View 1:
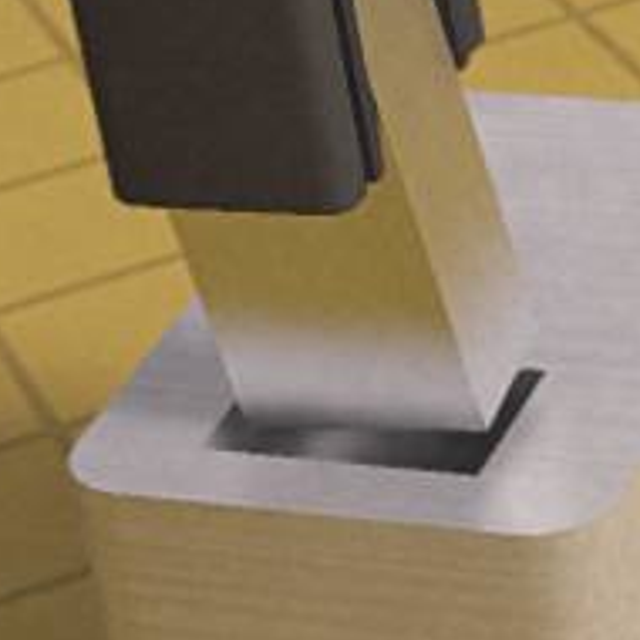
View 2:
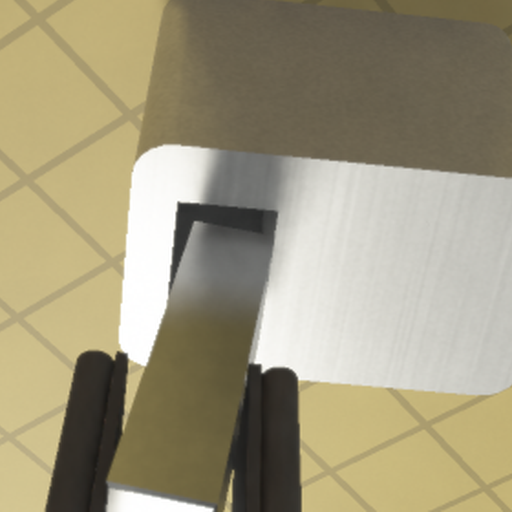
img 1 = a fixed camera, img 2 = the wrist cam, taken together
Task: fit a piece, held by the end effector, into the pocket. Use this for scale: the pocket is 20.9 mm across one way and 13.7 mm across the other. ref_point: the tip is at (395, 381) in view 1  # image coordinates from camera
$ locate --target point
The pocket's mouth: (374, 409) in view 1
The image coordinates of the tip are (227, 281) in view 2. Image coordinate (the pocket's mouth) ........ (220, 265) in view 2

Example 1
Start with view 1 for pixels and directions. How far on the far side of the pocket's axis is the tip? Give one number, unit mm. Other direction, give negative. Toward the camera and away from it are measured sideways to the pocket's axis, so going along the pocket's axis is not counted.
0.5

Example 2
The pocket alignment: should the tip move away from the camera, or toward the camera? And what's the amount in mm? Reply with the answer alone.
Toward, 0.5 mm

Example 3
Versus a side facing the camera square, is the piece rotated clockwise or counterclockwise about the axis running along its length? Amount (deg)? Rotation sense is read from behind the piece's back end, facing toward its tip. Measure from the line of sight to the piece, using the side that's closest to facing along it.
Clockwise, 32 deg

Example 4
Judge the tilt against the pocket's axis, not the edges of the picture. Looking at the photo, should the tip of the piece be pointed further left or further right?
It should be pointed further left.

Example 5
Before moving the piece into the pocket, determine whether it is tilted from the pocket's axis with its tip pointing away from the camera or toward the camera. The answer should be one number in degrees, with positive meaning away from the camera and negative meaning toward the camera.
5

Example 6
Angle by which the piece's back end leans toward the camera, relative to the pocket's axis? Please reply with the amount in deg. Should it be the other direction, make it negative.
5

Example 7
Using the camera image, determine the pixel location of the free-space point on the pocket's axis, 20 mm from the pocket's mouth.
(332, 158)

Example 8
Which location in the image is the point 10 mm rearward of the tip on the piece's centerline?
(355, 268)

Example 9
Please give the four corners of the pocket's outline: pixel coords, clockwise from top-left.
(276, 346), (547, 370), (478, 476), (199, 448)

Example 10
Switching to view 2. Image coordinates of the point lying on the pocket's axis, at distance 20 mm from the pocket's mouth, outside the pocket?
(213, 380)

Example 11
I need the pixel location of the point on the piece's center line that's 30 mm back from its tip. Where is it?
(183, 449)

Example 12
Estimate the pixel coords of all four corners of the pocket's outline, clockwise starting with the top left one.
(177, 201), (278, 211), (260, 324), (165, 315)

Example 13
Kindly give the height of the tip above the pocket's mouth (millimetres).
1.7 mm

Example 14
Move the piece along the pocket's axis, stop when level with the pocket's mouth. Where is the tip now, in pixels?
(228, 273)

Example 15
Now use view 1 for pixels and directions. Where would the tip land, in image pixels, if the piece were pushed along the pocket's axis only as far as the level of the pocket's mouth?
(398, 401)

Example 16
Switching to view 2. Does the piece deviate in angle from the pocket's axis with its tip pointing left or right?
Right

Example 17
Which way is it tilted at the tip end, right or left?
right
